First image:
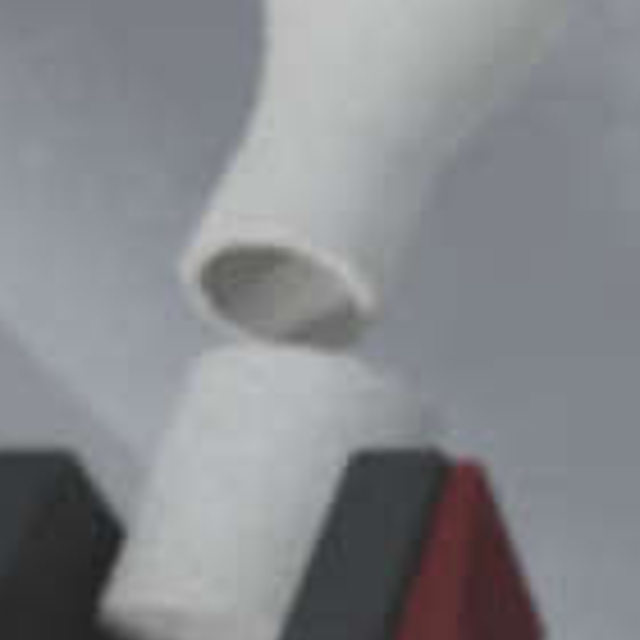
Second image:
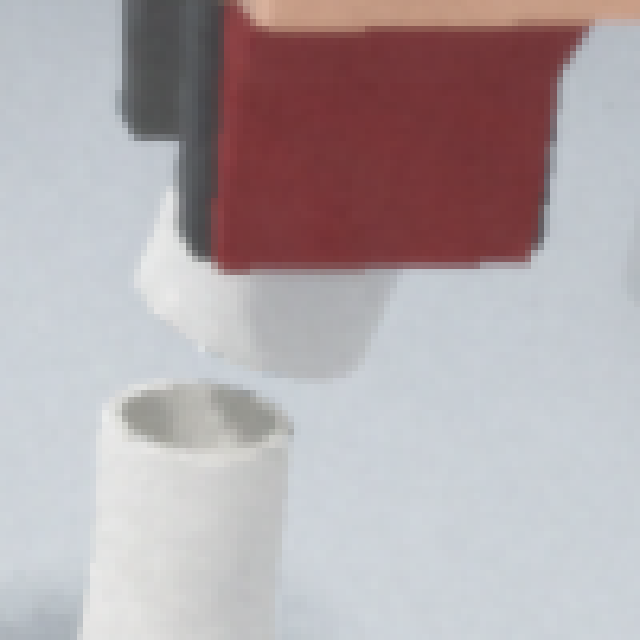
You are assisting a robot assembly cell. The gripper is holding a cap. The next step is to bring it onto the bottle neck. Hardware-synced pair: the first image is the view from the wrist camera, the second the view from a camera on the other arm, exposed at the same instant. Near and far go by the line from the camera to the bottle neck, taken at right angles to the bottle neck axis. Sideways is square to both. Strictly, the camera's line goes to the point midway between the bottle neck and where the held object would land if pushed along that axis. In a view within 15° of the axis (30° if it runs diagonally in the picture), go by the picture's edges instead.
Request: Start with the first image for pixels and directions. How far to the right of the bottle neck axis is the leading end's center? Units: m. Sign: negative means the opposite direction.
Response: 0.0054
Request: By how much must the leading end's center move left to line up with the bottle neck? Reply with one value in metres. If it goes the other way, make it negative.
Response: 0.0054
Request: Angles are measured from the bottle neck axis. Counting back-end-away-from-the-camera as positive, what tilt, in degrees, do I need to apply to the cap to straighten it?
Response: -15 degrees
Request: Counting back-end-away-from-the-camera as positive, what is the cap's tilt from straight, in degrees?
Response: 15 degrees
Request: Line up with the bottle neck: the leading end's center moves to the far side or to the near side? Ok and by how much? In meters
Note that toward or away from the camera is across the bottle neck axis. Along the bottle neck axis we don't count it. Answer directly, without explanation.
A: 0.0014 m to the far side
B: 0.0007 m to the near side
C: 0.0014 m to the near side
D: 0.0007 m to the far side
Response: C
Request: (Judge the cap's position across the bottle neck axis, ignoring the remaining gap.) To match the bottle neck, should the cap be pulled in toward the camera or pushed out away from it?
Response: Pulled in
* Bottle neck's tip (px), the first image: (279, 296)
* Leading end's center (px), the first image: (325, 396)
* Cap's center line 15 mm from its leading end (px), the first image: (254, 599)
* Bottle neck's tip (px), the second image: (197, 417)
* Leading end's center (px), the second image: (250, 317)
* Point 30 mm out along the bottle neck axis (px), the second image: (234, 5)
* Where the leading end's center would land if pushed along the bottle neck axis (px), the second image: (242, 394)
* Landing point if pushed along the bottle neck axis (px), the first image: (349, 333)
